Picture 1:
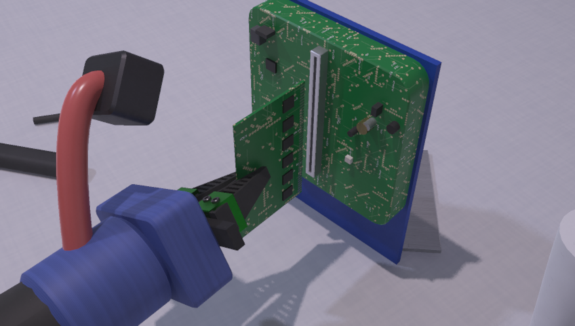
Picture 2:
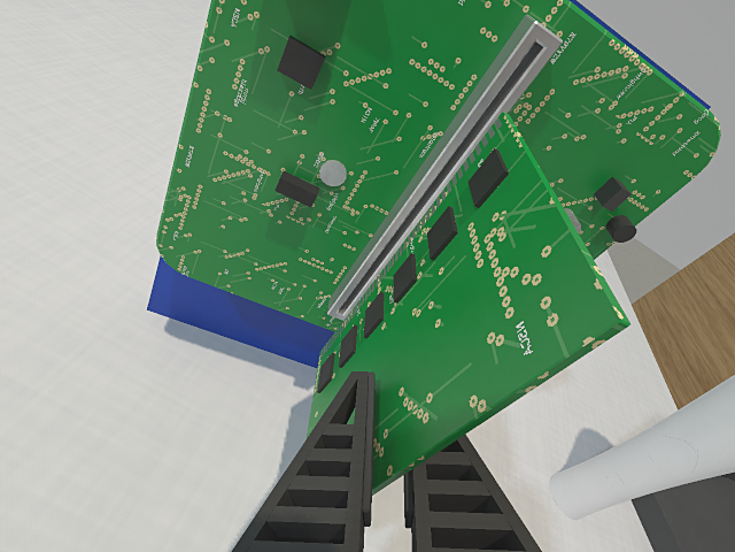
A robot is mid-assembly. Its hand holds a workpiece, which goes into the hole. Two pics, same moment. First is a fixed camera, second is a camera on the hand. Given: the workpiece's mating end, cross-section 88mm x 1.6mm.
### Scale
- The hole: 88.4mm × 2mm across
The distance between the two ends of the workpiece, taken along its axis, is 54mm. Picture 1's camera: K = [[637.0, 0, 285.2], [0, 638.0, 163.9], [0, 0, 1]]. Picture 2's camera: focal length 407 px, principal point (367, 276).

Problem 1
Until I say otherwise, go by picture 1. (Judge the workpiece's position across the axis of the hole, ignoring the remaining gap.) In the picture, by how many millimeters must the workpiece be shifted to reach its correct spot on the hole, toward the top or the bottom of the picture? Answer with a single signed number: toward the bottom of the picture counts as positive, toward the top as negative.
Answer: -6.7 mm

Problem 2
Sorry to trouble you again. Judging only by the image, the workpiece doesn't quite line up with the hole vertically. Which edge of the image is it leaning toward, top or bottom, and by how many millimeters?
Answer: Bottom, 6.7 mm

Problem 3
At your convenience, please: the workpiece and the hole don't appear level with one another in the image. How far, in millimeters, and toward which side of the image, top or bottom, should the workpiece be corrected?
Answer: Toward the top, 6.7 mm

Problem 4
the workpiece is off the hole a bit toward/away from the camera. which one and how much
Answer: away, 9.3 mm

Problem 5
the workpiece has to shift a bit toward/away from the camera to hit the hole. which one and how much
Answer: toward, 9.3 mm

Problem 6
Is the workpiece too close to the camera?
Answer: No.

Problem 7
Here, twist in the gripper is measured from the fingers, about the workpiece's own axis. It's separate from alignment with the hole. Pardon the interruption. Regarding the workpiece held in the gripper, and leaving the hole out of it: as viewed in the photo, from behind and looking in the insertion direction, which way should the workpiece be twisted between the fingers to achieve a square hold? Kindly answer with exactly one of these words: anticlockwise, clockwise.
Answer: anticlockwise

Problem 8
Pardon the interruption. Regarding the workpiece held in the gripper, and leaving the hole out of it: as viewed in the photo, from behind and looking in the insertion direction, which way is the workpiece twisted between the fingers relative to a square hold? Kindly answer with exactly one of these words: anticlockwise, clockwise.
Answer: clockwise

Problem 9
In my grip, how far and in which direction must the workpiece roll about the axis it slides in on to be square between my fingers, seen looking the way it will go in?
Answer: 30° counterclockwise
